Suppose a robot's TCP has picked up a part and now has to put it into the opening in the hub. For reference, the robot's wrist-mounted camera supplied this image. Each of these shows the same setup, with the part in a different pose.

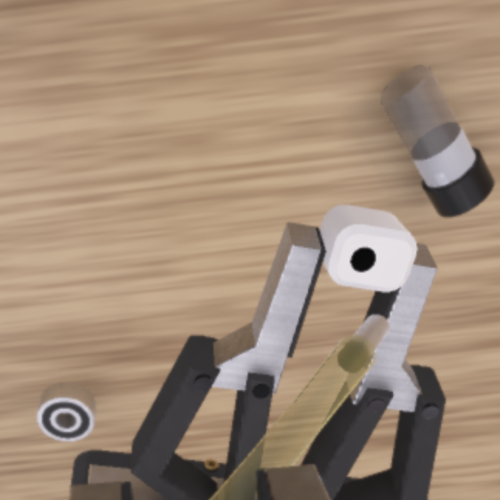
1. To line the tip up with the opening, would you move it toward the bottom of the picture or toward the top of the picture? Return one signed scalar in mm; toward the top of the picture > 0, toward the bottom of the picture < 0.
+2

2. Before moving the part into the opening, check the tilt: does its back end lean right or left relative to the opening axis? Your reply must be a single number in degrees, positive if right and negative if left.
-33

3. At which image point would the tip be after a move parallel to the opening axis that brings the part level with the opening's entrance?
[343, 268]

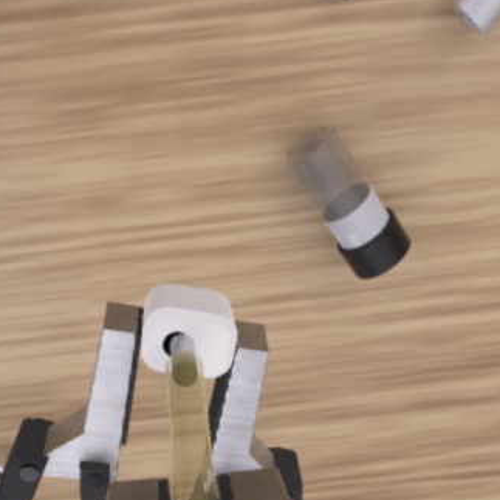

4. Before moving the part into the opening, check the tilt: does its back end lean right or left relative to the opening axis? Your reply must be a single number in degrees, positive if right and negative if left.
0

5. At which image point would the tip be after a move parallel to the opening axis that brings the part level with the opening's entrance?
[182, 344]

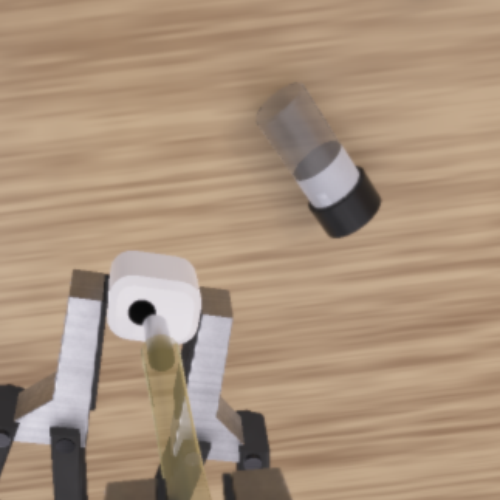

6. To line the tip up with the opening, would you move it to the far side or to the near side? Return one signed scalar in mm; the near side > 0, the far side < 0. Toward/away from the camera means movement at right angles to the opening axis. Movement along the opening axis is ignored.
0

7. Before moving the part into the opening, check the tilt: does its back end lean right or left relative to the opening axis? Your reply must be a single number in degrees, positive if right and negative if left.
+3

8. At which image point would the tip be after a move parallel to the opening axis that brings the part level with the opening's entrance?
[154, 311]

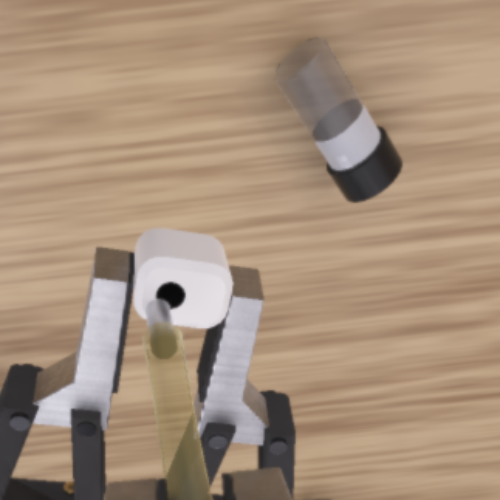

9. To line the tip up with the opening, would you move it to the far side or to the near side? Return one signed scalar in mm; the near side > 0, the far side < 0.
+2

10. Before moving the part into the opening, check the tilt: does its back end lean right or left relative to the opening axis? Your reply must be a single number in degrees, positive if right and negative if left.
+2

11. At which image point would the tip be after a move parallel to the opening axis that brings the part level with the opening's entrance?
[157, 305]

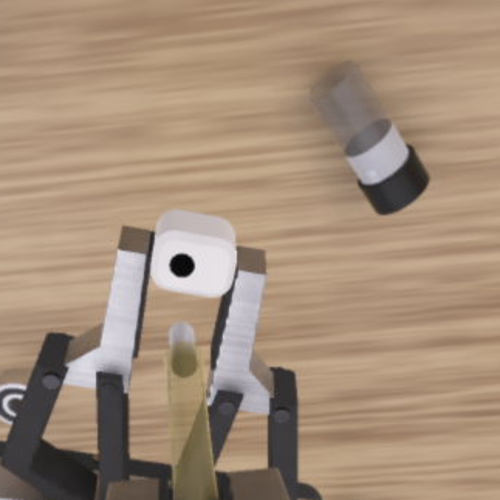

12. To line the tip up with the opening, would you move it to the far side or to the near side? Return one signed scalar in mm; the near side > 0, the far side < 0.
+4

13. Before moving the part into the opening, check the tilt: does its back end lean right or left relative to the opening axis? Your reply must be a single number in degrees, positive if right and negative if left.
+3

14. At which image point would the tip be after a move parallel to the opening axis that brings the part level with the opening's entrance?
[183, 281]
